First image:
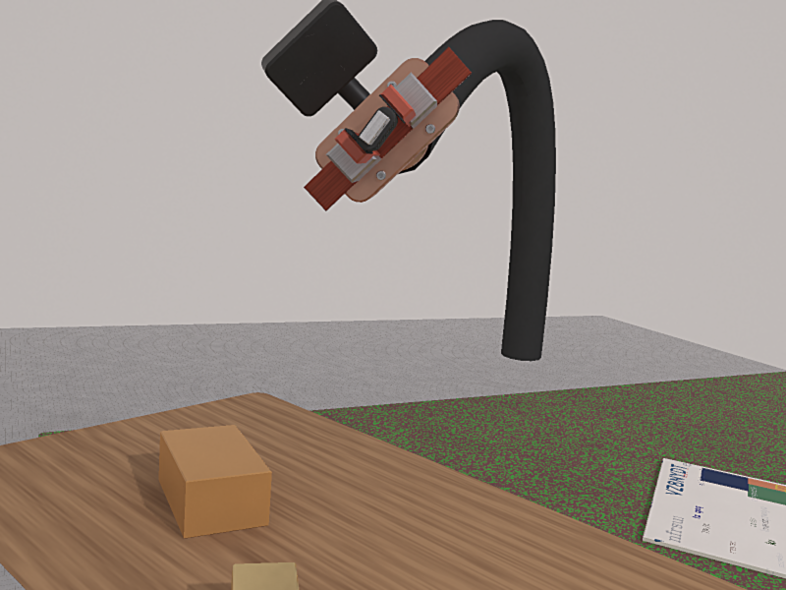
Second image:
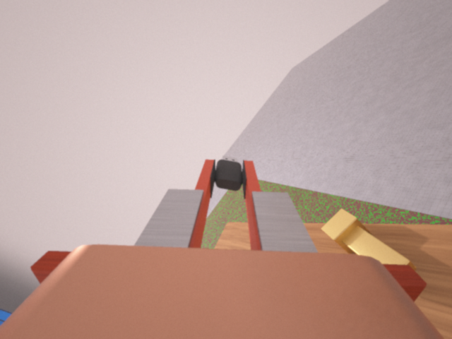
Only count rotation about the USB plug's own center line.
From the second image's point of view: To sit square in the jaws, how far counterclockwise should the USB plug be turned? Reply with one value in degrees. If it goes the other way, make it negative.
10

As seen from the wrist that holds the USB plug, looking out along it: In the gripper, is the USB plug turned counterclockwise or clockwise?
Clockwise

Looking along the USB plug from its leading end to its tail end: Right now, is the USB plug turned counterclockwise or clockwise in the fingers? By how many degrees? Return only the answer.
Counterclockwise, 10 degrees

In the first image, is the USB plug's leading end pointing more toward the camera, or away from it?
Toward

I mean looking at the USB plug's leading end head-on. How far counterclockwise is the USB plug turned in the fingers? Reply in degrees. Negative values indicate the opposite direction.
10

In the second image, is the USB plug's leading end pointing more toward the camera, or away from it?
Away
